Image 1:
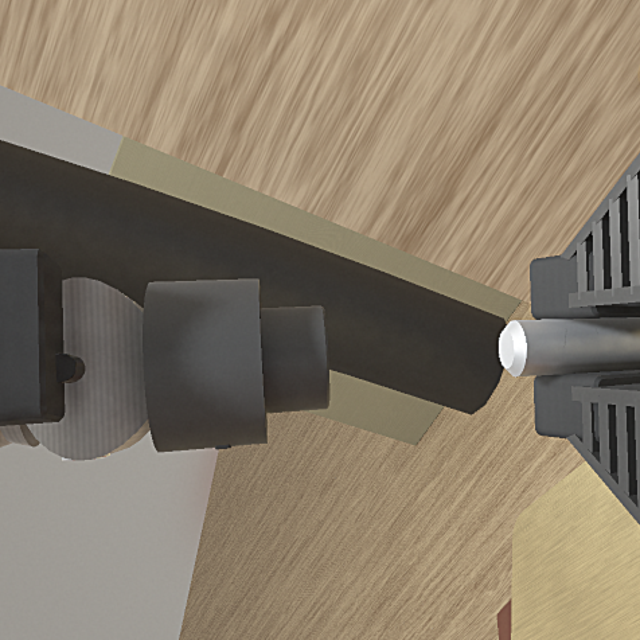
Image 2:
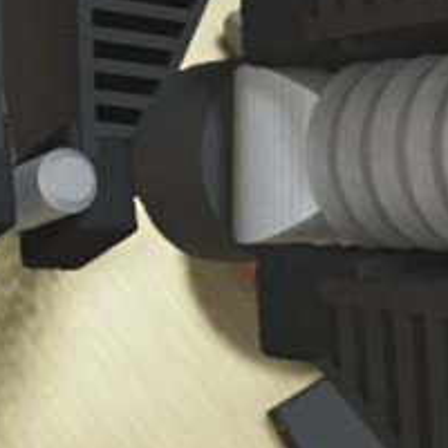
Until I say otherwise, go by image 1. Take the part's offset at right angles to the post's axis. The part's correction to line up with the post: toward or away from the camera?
Toward
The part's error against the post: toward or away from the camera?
Away
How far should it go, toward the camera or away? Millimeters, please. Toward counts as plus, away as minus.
+2.9 mm
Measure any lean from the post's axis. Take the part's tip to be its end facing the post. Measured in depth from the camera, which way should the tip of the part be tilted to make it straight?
Away from the camera
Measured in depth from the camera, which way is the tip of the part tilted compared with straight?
Toward the camera
